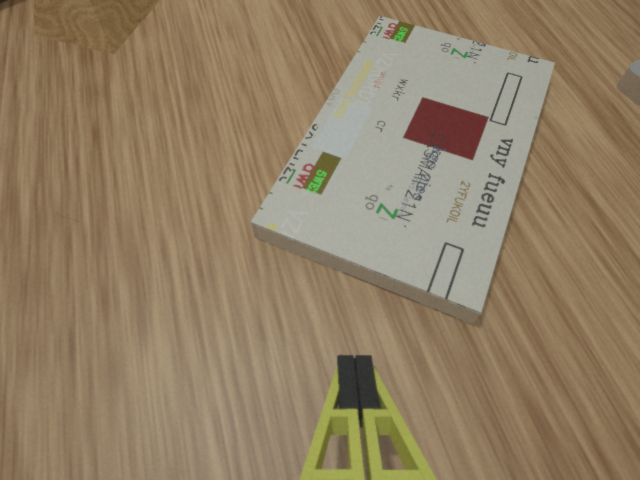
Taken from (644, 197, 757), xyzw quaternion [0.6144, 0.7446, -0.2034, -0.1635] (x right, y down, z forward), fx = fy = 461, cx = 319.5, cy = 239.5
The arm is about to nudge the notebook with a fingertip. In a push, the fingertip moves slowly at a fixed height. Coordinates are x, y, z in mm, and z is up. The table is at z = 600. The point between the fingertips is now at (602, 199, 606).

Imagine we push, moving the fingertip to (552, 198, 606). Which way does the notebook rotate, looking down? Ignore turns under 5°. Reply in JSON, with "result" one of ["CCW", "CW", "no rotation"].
{"result": "no rotation"}

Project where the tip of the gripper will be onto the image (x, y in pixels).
(373, 235)
